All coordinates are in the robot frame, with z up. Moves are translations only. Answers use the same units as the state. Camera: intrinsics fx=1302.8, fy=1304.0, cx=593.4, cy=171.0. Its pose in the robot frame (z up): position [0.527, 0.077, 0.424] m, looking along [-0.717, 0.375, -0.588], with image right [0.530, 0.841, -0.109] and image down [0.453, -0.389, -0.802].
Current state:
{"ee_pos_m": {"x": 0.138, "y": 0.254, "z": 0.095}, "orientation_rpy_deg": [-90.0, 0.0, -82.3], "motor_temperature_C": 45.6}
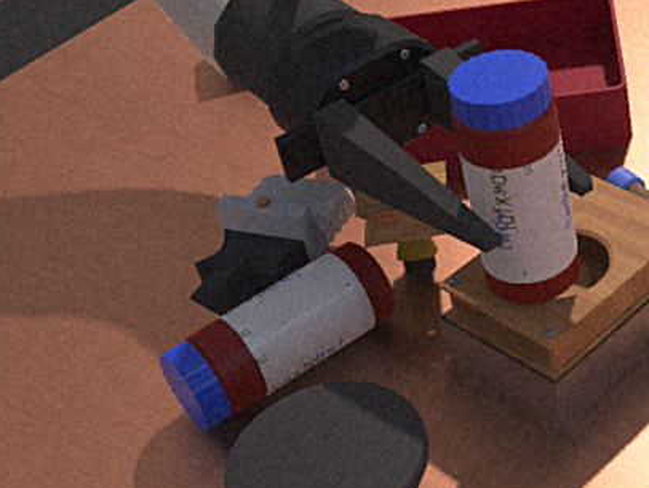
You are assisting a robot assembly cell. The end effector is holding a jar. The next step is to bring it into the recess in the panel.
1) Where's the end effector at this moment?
{"x": 0.138, "y": 0.254, "z": 0.095}

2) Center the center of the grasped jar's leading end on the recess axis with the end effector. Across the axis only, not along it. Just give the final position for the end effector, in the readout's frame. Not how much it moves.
{"x": 0.135, "y": 0.269, "z": 0.095}

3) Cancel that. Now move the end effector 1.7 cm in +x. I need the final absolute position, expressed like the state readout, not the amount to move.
{"x": 0.155, "y": 0.254, "z": 0.095}
